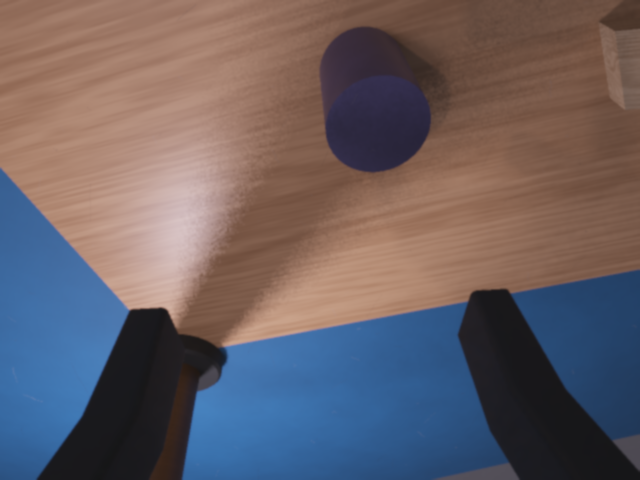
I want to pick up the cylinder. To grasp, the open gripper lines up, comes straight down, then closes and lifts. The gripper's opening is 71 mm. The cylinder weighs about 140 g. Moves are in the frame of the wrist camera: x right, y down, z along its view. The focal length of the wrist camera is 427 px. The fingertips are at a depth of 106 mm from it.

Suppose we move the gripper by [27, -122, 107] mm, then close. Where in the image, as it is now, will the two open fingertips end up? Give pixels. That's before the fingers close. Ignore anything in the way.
[303, 40] and [445, 33]

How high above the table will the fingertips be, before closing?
44 mm

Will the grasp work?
No.

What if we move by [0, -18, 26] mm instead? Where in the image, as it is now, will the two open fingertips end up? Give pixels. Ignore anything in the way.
[205, 253] and [435, 240]

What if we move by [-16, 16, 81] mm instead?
[203, 328] and [365, 320]

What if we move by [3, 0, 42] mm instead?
[228, 304] and [432, 293]
